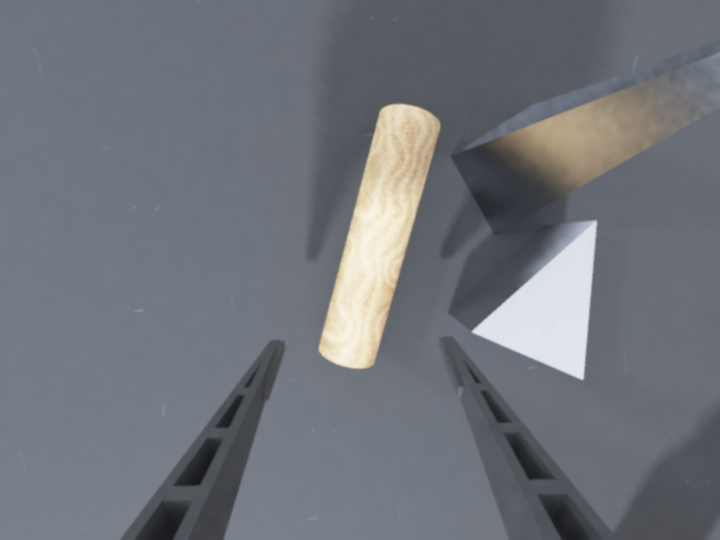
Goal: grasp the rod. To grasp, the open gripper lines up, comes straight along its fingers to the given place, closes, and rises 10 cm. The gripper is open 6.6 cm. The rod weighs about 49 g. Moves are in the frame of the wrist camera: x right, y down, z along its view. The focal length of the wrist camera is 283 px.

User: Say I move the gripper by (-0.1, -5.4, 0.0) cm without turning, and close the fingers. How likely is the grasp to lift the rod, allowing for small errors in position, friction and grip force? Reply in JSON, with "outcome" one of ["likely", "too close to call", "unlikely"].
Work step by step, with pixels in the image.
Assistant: Open fingertips: (282, 219) and (434, 216)
Their height above the table: 3.3 cm
Way in: clear.
Between the pads: nothing. They close 0.3 cm short of it.
Answer: {"outcome": "unlikely"}

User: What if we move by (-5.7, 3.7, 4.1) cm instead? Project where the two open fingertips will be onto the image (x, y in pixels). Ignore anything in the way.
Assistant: (204, 389) and (319, 387)

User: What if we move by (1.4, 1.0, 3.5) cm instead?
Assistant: (327, 345) and (446, 343)

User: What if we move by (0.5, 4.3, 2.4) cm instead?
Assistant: (306, 415) and (434, 412)

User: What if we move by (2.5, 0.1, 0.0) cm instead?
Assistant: (342, 347) and (495, 344)

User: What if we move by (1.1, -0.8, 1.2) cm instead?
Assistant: (315, 319) and (455, 317)

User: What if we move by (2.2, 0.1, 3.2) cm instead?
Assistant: (341, 331) and (462, 329)

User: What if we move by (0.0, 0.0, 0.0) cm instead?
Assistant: (285, 344) and (438, 341)

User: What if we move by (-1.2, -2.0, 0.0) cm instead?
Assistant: (257, 297) and (410, 294)
